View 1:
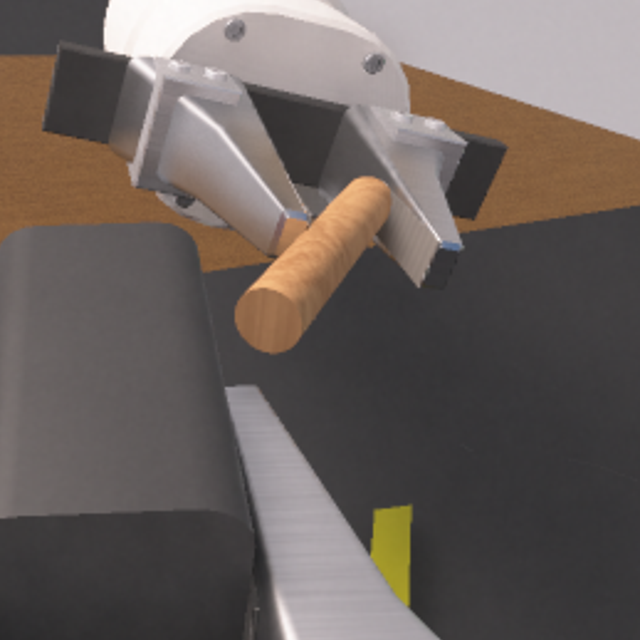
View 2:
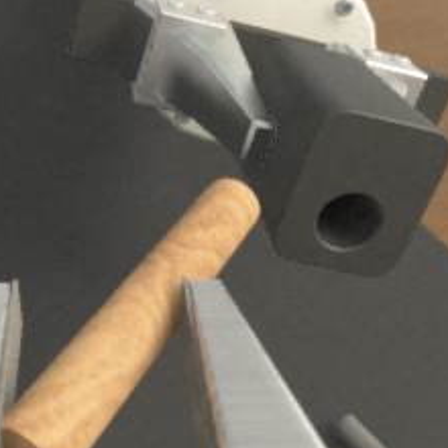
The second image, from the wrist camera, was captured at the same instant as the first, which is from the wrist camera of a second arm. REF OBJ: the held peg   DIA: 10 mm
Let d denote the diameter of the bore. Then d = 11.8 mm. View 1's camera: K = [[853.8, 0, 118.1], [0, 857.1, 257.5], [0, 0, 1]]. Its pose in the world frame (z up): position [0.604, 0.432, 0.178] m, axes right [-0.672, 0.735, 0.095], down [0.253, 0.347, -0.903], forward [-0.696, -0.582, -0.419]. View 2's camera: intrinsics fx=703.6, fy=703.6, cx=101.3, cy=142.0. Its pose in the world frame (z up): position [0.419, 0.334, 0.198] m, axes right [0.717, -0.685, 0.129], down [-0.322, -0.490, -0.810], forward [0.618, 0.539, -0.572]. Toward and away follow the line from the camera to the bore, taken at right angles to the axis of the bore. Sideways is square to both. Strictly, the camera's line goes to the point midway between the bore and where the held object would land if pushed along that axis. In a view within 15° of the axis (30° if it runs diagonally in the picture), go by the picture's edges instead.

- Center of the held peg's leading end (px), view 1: (267, 320)
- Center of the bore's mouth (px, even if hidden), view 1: (101, 349)
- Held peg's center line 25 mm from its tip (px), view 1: (318, 260)
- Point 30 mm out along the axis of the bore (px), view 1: (97, 227)
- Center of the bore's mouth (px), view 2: (349, 222)
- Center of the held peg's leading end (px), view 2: (232, 203)
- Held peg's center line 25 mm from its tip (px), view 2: (165, 285)
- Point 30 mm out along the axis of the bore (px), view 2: (417, 329)
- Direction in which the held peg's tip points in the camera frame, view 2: [0.53, -0.42, 0.73]
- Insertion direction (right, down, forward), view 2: [-0.01, -0.41, 0.91]
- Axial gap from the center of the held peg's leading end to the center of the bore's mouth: 0.40 cm
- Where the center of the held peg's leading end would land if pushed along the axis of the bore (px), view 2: (228, 192)
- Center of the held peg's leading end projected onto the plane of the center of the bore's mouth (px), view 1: (273, 339)
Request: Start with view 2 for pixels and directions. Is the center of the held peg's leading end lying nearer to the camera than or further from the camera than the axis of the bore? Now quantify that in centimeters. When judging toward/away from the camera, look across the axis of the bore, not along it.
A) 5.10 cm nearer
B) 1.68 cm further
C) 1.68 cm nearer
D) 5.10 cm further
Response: C
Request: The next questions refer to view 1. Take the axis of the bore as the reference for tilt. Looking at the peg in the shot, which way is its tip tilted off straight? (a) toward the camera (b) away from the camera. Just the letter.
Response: a
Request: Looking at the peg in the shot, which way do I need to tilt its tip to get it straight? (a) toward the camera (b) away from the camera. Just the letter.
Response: b
